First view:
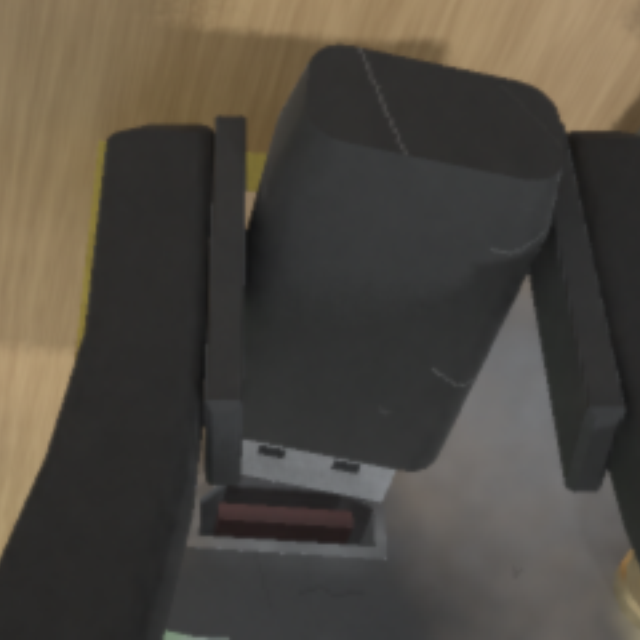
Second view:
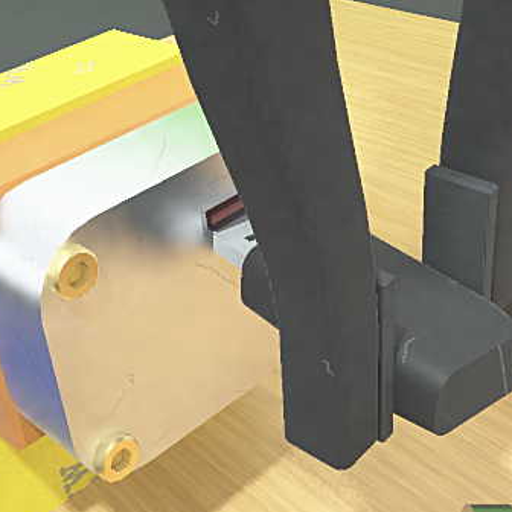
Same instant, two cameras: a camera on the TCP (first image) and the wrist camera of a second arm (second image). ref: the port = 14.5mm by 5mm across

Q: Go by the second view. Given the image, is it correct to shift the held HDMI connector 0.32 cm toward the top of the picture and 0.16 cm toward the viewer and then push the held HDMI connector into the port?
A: No. Tilt the held HDMI connector's rear end 7° toward the top of the picture, pivoting on its tip. Roll it 6° anticlockwise, as seen from its rear end. Then make that move, and slide it straight in.
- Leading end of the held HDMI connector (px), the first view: [299, 462]
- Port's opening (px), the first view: [287, 511]
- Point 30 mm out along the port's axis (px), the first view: [343, 325]
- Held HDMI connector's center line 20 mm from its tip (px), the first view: [354, 319]
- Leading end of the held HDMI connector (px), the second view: [249, 231]
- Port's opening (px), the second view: [243, 205]
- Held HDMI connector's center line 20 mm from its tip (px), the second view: [345, 293]
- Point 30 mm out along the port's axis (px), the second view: [405, 271]
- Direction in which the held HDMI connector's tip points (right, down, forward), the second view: [-0.62, -0.35, 0.70]
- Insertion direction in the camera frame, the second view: [-0.66, -0.23, 0.71]
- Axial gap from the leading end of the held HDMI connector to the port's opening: 0.16 cm
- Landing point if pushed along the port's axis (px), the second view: [242, 228]
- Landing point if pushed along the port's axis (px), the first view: [297, 471]
